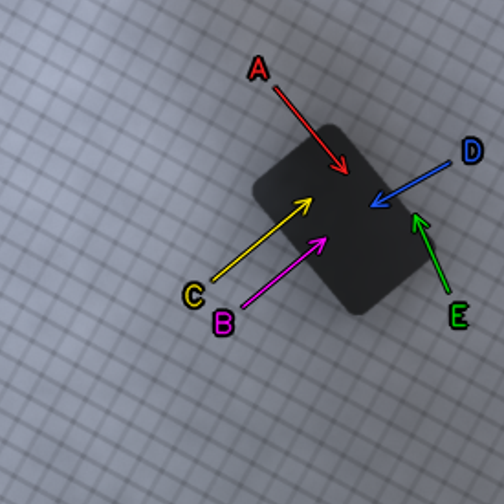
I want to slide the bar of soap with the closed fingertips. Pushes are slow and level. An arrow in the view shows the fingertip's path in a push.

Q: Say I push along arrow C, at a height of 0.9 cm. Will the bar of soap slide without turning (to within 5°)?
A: No.
